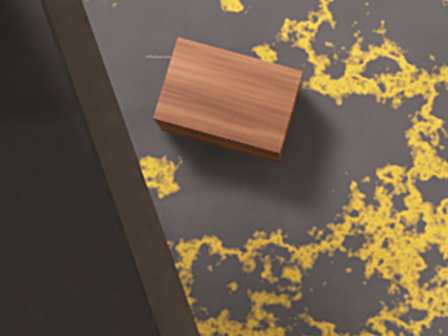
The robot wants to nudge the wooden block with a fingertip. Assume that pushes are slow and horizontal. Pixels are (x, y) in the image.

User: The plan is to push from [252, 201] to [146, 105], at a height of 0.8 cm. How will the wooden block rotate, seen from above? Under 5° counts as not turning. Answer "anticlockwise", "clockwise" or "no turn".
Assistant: clockwise
